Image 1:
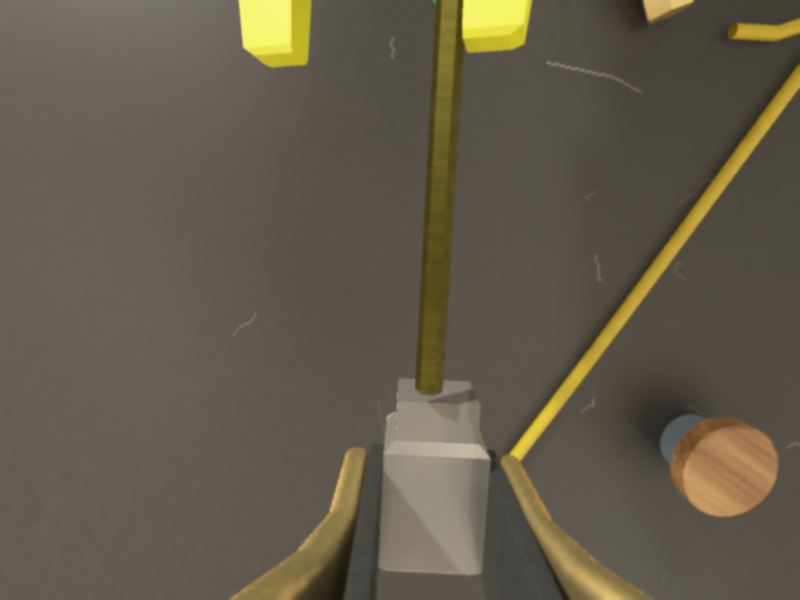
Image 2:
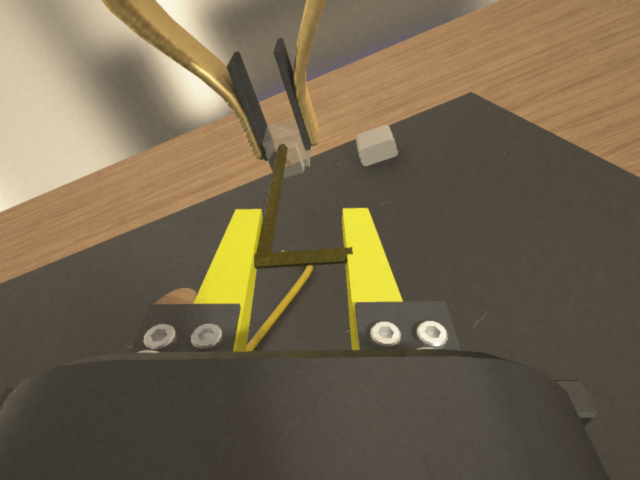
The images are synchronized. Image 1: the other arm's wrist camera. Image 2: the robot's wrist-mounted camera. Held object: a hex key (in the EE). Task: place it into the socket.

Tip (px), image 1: [428, 391]
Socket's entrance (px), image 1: [436, 390]
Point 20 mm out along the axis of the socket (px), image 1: [444, 247]
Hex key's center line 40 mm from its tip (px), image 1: [448, 57]
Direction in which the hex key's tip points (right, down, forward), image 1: [-0.05, 0.99, 0.13]
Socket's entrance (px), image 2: [285, 163]
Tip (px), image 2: [282, 148]
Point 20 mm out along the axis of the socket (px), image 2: [280, 193]
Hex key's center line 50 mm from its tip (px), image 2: [266, 238]
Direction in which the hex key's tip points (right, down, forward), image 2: [0.01, -0.62, 0.78]
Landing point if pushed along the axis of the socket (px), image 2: [283, 145]
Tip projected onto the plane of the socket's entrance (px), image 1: [427, 406]

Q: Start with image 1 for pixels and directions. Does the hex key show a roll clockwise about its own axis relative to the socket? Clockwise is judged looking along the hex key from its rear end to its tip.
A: Yes

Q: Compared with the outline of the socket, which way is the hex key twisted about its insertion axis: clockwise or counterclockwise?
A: It's twisted clockwise.

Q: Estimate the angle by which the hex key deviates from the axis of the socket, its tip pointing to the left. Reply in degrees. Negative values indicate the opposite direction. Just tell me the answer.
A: 0

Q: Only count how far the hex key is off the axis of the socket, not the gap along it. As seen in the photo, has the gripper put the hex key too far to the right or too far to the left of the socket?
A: It has put it too far to the left.

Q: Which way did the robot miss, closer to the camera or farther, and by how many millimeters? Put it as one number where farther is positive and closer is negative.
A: -7 mm

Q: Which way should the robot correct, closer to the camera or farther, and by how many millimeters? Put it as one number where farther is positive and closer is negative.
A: +7 mm
